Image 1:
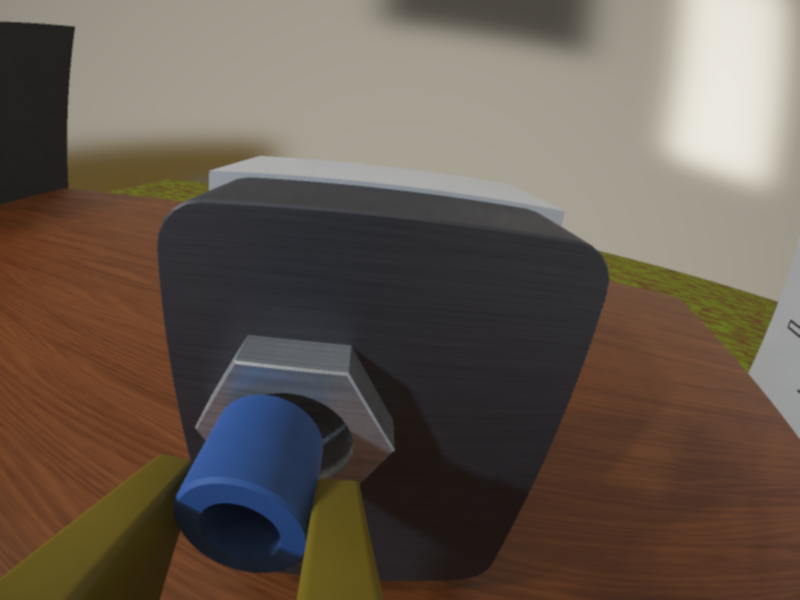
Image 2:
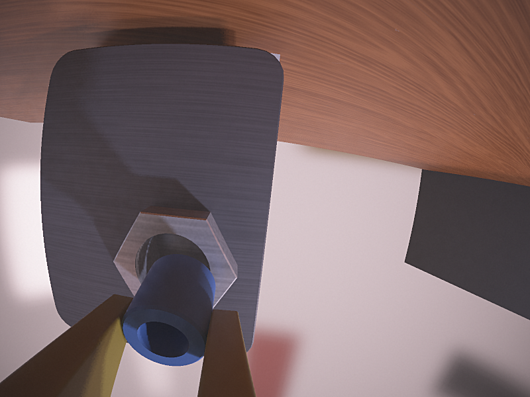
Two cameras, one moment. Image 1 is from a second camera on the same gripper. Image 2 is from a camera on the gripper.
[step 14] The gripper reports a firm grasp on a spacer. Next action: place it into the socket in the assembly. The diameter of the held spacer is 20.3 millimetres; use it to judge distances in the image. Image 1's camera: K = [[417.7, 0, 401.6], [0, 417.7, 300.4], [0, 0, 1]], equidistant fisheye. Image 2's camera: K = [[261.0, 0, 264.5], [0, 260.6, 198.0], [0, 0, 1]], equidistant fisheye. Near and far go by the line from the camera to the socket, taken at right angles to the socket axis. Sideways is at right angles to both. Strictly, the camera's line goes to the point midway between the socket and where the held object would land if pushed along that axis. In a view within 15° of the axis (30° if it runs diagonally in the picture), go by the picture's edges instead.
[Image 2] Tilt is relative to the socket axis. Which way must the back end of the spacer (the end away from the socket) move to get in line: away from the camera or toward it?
Toward it

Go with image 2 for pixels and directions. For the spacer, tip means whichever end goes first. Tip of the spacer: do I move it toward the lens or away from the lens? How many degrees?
Away from the lens, 7°

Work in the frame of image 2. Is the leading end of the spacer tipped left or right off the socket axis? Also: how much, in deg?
left, 3°

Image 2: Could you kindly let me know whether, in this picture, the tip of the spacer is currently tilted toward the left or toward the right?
The tip is tilted toward the left.

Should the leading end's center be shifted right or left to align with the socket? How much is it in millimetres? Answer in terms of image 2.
left, 4 mm

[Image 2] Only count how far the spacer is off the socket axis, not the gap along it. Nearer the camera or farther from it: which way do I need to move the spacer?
Nearer the camera.

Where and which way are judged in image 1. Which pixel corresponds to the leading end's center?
[268, 442]

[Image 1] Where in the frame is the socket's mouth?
[291, 442]

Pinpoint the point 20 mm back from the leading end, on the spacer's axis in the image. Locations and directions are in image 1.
[243, 518]

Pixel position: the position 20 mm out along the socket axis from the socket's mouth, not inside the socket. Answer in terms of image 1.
[273, 525]

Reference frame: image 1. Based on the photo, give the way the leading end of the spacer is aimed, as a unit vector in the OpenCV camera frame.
[-0.08, -0.28, 0.96]

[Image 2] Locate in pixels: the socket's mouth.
[171, 271]

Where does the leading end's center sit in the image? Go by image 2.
[181, 284]

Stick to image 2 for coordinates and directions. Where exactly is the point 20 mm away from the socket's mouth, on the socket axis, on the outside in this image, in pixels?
[152, 305]

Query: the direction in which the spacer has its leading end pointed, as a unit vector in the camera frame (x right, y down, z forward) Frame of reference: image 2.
[-0.08, -0.28, 0.96]

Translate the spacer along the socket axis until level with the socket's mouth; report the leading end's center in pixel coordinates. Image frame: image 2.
[183, 279]

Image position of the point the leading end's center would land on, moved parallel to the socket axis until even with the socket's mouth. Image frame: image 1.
[271, 431]
